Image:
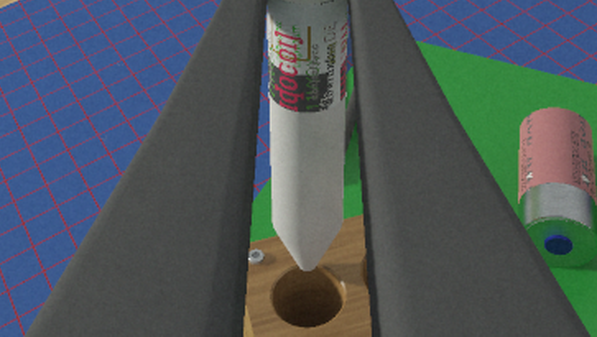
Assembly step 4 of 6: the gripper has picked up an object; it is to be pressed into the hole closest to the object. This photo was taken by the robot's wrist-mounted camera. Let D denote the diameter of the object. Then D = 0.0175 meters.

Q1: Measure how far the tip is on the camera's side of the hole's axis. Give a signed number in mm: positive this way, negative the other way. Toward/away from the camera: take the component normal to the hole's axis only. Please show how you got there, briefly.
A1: Tip at [307, 264], hole at [308, 294]
Gap along the axis ≈ 1.6 mm
Pushed straight in, it lands at [307, 268]
Its miss has a component of 25.5 px farther from the camera
Scale that way ≈ 3.31 px/mm
Offset = 25.5 / 3.31 = 7.7 mm
So: -7.7
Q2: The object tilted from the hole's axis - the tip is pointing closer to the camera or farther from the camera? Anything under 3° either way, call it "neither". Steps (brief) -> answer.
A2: If it were straight, the object would be seen about 39° from end-on
It's seen about 43° from end-on
Its back end leans 43 - 39 = 4° farther from the camera, so its tip points closer to the camera
So: closer
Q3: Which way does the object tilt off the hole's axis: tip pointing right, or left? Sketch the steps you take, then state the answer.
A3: Tip at [307, 264]
50 mm back along its center line: [307, 108]
If it were straight, that would be at [299, 118]
The difference has a component of 8.3 px right
At about 4.36 px/mm, that's 8.3 / 4.36 = 1.9 mm
Its back end leans asin(1.9 / 50) = 2° that way, so its tip points left
So: left
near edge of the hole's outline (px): [309, 326]
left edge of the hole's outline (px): [272, 296]
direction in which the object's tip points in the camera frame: [0.00, 0.89, 0.46]
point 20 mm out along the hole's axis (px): [305, 239]
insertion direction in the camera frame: [0.04, 0.85, 0.52]
